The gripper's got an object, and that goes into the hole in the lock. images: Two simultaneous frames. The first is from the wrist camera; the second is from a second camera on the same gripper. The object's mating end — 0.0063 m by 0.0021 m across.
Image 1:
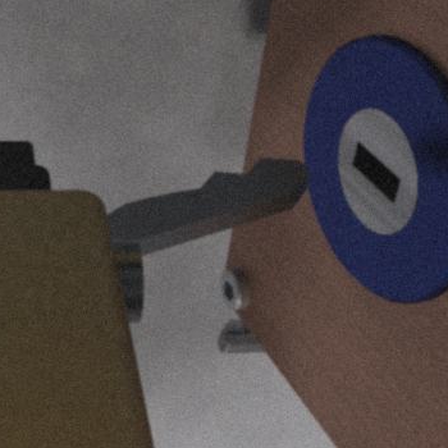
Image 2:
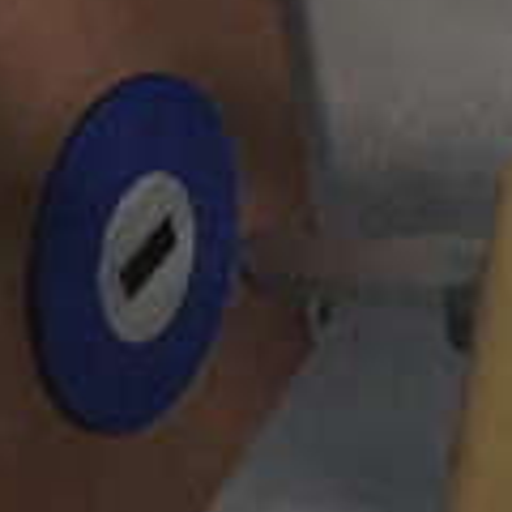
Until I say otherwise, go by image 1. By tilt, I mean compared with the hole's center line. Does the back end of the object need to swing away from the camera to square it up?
No

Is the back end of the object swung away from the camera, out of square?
Yes

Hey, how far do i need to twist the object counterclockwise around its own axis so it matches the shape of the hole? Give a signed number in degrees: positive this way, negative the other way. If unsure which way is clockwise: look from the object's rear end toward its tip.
0

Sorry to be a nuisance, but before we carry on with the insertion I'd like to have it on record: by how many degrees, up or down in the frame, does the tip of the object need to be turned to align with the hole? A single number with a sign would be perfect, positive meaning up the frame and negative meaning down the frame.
-6°

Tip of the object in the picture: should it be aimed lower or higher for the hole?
lower

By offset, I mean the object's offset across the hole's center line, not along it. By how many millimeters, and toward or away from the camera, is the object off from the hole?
2 mm away from the camera.

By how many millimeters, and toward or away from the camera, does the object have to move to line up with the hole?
2 mm toward the camera.

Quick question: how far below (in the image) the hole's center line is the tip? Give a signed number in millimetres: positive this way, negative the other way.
-1
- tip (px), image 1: (303, 173)
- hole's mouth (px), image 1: (376, 171)
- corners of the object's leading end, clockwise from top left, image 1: (299, 160), (309, 170), (308, 187), (298, 177)
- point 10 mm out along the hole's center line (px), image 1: (284, 188)
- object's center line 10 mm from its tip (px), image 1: (209, 202)
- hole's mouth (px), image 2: (148, 257)
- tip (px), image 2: (240, 255)
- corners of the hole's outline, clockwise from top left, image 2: (168, 212), (176, 243), (127, 304), (118, 272)
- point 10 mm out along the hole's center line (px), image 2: (267, 282)
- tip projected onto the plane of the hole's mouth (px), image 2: (161, 239)
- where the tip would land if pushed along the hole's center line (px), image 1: (364, 162)

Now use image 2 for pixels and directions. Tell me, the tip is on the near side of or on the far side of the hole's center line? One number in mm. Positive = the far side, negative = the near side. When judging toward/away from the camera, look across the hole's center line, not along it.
1

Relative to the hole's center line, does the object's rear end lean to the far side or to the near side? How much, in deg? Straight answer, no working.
5° to the near side

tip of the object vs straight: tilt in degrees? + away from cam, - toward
+5°
